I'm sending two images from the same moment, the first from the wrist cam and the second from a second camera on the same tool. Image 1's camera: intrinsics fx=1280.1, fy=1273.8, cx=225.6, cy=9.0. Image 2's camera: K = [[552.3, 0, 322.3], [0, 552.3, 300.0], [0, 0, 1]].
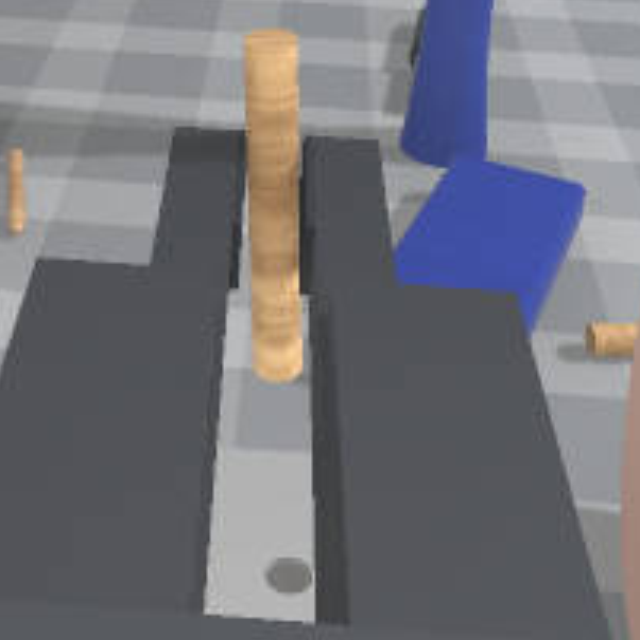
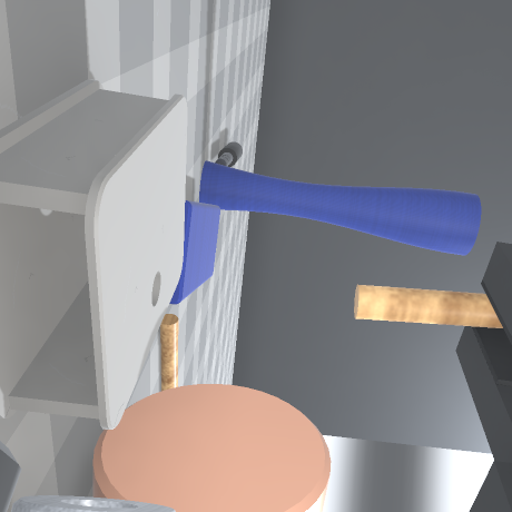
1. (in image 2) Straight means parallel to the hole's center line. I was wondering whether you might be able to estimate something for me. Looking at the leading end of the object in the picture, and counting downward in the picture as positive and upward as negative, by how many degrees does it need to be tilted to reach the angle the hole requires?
-3.6°
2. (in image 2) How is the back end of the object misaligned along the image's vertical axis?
Tilted up
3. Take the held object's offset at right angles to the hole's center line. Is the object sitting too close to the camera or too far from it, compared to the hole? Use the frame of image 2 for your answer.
Too close
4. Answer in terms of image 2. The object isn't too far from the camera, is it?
No, it isn't.
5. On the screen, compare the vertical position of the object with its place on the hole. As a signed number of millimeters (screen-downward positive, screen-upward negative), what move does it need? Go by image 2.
+2.8 mm
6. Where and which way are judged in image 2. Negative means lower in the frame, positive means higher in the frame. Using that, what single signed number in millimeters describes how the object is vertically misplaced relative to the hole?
+2.8 mm
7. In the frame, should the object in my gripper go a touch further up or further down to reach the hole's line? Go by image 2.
down
